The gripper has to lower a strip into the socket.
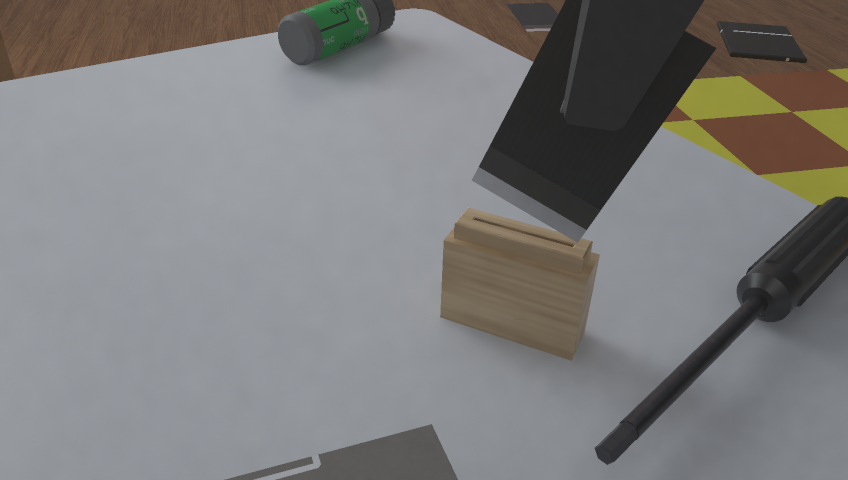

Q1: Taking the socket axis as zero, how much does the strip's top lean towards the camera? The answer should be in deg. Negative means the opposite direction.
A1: 7

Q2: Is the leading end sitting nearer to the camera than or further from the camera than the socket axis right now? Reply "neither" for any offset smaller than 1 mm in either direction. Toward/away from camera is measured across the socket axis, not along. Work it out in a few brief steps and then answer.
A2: Leading end at [524, 210], socket at [522, 231]
Gap along the axis ≈ 20.7 mm
Pushed straight in, it lands at [515, 286]
Its miss has a component of 55.5 px nearer to the camera
Scale that way ≈ 2.41 px/mm
Offset = 55.5 / 2.41 = 23.0 mm
So: nearer

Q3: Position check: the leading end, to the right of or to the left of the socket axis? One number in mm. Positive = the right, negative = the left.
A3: -0.2

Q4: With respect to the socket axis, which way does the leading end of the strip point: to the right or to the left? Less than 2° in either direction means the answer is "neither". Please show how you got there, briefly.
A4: Leading end at [524, 210]
20 mm back along its center line: [567, 140]
If it were straight, that would be at [534, 125]
The difference has a component of 34.6 px to the right
At about 5.14 px/mm, that's 34.6 / 5.14 = 6.7 mm
Its top leans asin(6.7 / 20) = 20° that way, so its leading end points to the left
So: left

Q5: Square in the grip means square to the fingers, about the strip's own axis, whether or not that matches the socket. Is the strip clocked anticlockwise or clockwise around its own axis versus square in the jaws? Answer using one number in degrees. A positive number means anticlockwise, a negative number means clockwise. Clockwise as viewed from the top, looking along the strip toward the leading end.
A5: -22

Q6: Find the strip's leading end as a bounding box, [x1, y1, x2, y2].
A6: [473, 180, 576, 241]

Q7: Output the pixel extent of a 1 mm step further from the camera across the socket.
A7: 2.2

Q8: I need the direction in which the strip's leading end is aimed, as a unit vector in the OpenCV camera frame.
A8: [-0.33, 0.66, 0.67]
